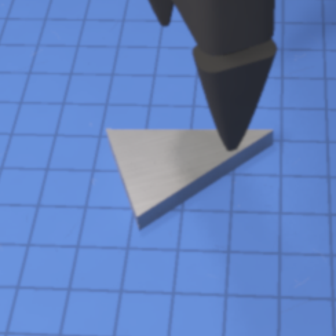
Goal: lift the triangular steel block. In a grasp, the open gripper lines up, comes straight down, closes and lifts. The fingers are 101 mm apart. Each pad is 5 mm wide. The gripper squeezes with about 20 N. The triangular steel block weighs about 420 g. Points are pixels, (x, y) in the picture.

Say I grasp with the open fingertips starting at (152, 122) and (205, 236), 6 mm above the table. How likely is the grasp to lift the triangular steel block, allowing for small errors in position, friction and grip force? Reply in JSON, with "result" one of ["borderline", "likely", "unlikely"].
{"result": "likely"}
